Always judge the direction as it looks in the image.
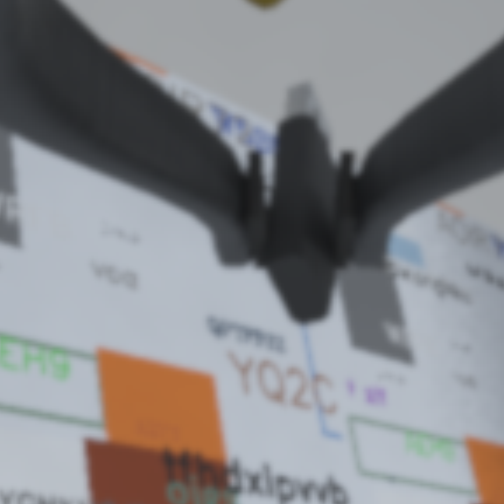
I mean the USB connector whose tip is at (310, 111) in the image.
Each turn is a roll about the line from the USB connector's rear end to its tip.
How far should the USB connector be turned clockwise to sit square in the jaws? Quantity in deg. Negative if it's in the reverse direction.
21
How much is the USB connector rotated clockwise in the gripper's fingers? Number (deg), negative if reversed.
-21
